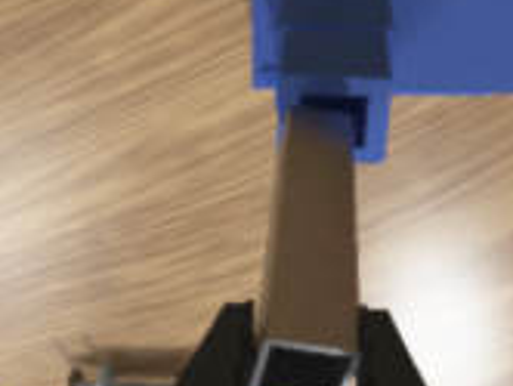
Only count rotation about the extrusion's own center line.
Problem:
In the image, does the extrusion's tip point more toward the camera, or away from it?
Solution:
Away
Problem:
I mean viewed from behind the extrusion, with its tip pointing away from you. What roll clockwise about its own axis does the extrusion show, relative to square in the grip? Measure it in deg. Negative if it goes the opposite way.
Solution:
10
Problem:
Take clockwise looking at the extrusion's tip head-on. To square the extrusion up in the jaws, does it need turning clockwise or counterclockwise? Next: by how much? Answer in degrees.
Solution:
Clockwise, 10 deg
